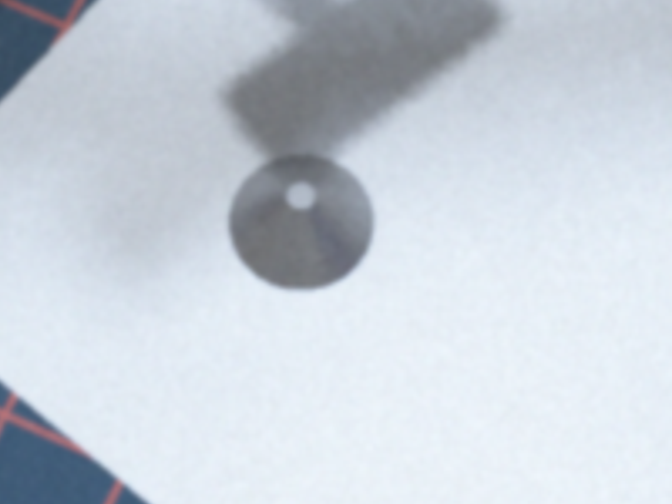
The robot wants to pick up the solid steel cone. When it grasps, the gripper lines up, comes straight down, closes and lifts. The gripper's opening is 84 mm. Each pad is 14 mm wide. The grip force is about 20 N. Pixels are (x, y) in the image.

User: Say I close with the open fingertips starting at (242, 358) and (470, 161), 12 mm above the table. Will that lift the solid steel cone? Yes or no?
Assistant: No
